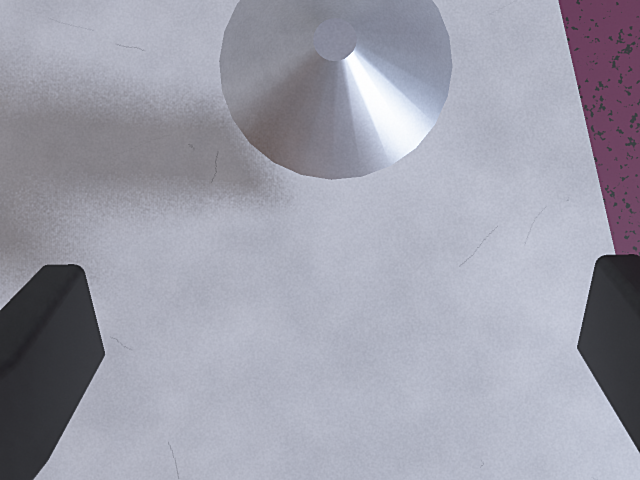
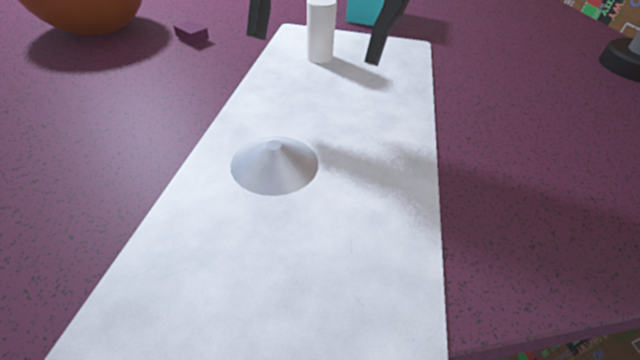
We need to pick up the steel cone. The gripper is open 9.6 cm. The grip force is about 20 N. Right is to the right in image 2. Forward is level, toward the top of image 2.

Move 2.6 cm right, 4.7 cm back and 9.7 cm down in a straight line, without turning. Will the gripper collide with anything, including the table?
Yes
